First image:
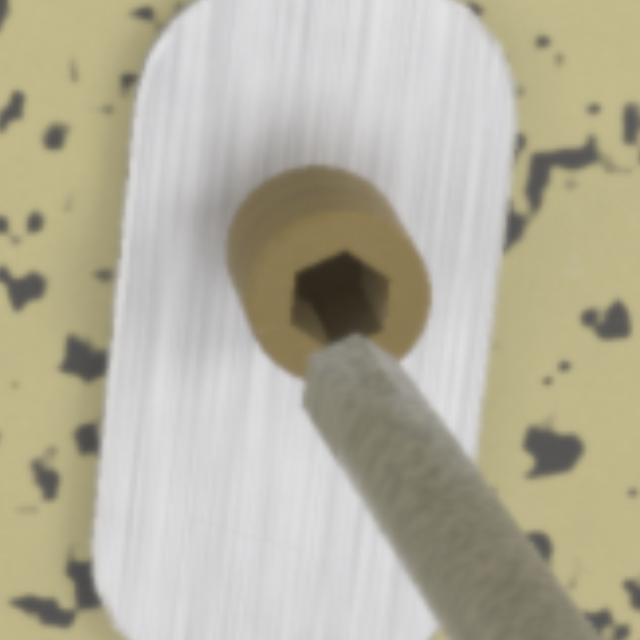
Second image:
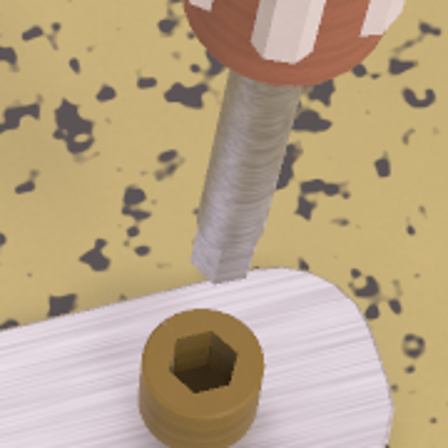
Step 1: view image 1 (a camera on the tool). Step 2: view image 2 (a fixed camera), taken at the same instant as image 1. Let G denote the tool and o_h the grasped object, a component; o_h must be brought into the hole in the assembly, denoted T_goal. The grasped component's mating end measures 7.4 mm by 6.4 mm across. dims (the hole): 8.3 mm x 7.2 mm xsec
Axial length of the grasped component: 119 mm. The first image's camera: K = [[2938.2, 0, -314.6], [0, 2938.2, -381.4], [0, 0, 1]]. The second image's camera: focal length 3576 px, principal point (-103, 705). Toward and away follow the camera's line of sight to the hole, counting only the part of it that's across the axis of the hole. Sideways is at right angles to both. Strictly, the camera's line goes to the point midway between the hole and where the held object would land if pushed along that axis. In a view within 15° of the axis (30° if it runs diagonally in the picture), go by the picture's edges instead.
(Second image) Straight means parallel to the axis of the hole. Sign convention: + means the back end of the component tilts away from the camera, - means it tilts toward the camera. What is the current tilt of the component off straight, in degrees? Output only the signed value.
-5
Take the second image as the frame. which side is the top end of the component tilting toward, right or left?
right
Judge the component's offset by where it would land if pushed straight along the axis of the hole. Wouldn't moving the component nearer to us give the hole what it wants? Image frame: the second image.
Yes
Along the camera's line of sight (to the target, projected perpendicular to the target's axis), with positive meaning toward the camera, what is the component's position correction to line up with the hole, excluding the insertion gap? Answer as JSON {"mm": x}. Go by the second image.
{"mm": 4}
